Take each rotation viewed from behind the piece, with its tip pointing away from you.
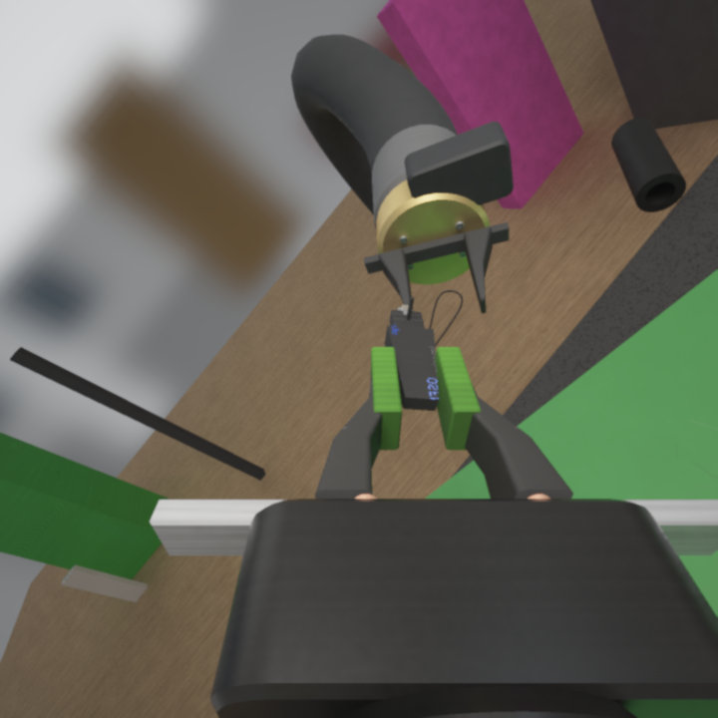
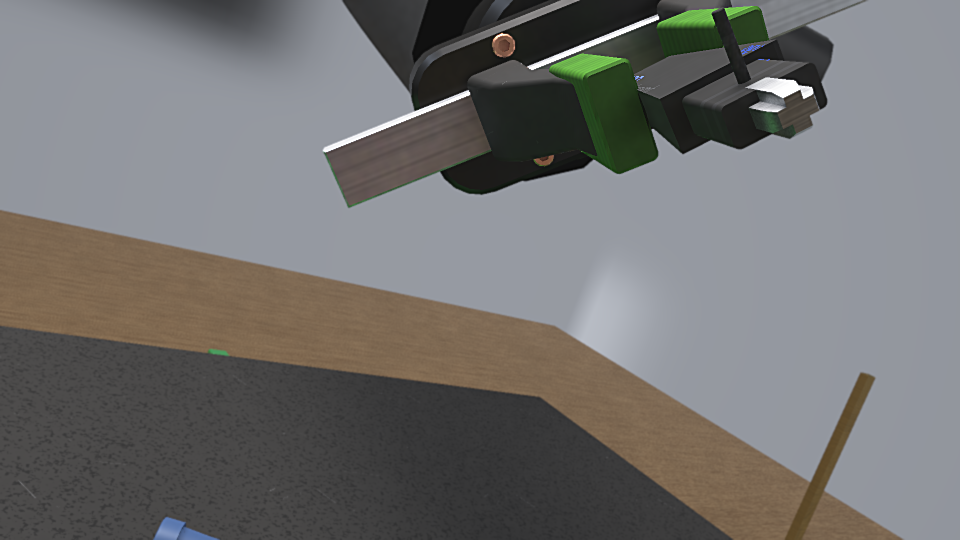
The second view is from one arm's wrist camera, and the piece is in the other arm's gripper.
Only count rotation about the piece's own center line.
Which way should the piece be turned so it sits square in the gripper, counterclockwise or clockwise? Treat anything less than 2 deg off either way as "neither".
Counterclockwise
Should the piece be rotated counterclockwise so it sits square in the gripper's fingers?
Yes
